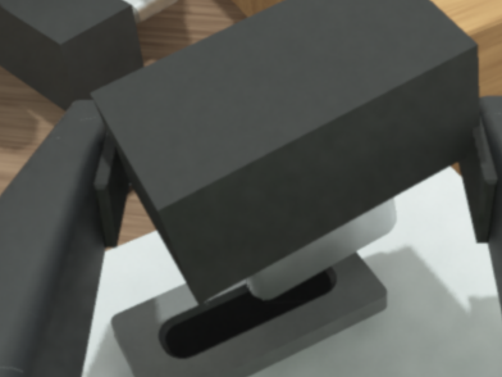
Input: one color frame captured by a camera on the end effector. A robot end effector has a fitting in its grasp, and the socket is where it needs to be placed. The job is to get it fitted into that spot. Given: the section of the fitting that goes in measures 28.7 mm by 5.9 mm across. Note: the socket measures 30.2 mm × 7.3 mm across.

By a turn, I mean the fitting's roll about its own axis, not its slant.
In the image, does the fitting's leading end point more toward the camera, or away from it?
Away
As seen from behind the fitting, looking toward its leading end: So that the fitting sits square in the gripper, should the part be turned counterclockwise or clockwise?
Clockwise
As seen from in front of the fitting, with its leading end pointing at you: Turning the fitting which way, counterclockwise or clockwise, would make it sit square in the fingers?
Counterclockwise
